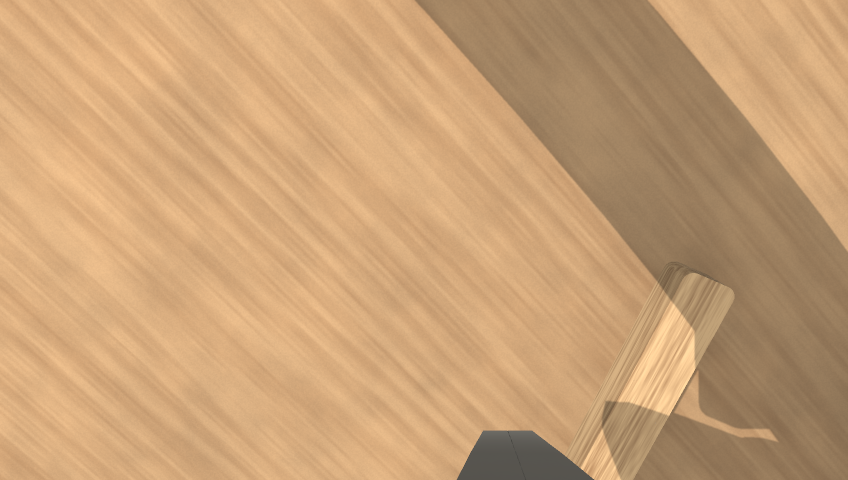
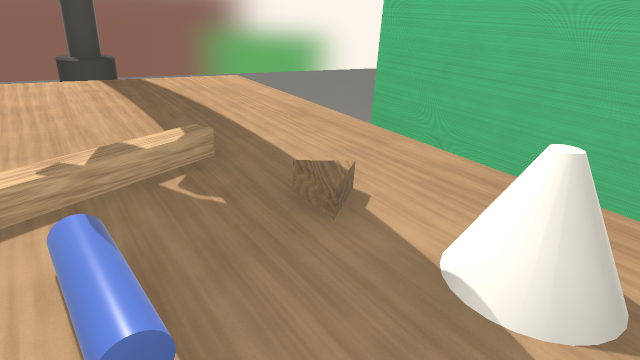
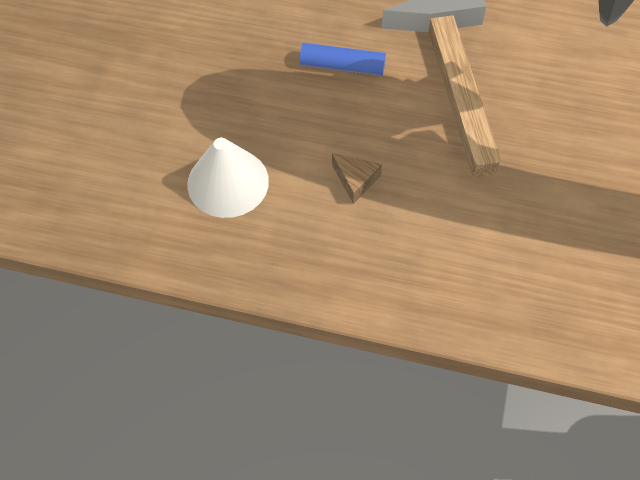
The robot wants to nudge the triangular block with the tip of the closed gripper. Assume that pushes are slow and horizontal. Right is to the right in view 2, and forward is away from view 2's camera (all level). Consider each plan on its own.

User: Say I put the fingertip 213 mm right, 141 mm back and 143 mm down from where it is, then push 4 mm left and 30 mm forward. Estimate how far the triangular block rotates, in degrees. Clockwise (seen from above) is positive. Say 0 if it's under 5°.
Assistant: 0

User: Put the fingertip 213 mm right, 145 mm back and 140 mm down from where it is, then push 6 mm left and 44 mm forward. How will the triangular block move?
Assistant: It slides along with almost no turn.

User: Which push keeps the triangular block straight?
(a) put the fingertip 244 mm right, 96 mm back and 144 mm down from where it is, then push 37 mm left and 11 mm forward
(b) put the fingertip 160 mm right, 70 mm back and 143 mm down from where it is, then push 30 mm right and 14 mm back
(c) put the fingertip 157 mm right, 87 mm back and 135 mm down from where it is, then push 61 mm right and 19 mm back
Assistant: (b)

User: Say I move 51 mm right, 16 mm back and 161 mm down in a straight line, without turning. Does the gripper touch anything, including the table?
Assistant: Yes.
